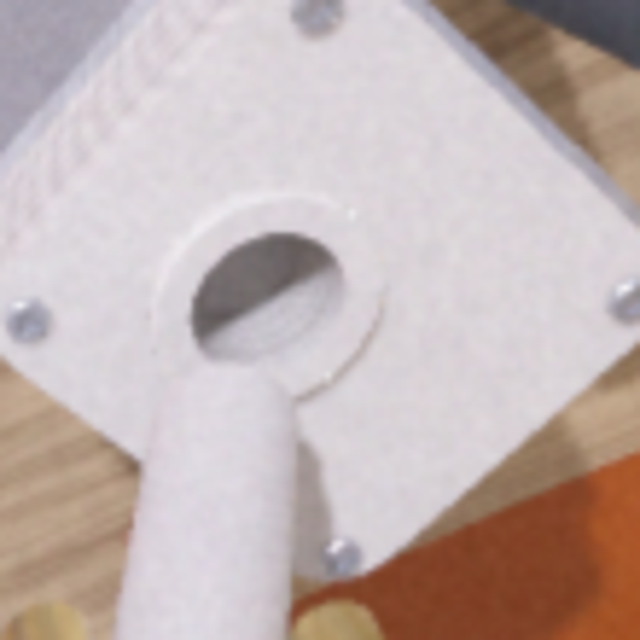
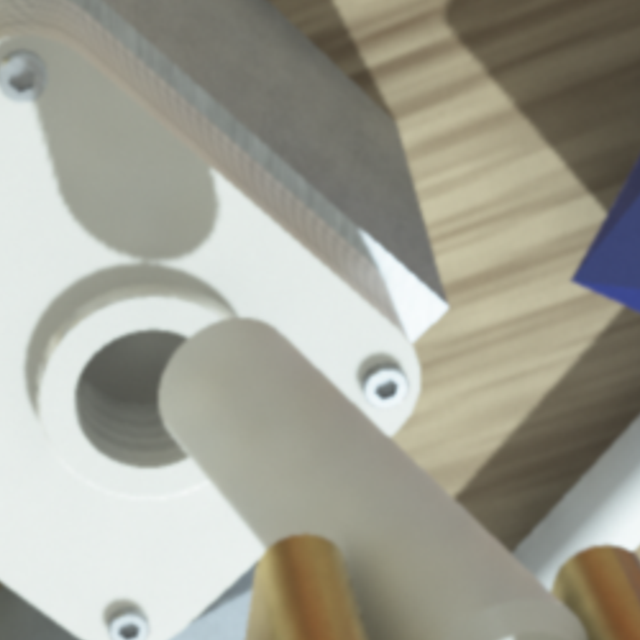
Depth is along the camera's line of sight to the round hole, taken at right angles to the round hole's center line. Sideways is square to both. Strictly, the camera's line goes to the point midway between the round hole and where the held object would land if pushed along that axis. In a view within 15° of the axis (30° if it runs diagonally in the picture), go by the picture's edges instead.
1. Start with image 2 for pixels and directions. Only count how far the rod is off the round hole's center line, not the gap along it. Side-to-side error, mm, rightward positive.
7.9 mm
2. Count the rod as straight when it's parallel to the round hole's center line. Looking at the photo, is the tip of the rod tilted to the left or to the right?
To the left.
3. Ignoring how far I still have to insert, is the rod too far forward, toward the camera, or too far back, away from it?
It's too far forward.
